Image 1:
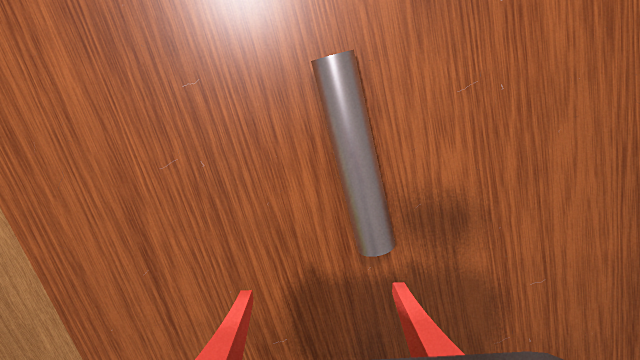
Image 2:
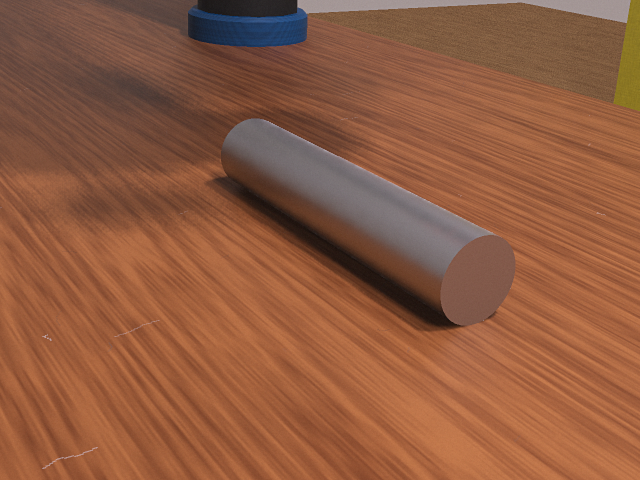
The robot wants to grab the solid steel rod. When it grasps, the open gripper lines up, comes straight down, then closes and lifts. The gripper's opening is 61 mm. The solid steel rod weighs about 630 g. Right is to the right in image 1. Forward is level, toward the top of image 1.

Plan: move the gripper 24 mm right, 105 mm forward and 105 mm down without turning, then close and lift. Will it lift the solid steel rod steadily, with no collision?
No.

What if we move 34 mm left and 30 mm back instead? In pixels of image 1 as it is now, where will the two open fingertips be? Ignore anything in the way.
(182, 353) and (315, 346)

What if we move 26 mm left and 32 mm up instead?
(165, 348) and (337, 339)
